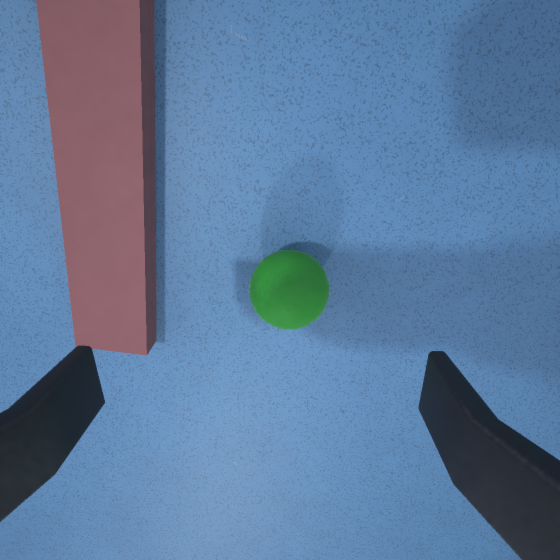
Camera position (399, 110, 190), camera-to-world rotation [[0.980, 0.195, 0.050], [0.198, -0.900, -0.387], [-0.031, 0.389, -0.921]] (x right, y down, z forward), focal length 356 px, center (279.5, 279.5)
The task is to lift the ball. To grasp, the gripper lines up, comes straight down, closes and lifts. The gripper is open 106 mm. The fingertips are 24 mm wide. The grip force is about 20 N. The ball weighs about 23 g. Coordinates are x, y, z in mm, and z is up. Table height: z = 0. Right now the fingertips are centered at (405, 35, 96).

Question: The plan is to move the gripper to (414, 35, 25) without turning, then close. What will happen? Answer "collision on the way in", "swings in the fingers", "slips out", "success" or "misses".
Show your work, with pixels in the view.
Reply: Open fingertips: (185, 291) and (392, 293)
Their height above the table: 25 mm
Way in: clear.
The fingers overlap it by 17 mm from their tips.
Width at the pads: 39 mm
Once gripped, the pads press on it about 10° from head-on.
Weight: about 23 g
Center of mass: (289, 289), 1 mm horizontally from the middle of where it's gripped
The pads can hold that.
Answer: success

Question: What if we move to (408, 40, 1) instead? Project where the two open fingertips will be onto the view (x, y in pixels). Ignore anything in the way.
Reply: (187, 263) and (374, 264)

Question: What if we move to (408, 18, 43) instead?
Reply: (161, 335) and (379, 338)
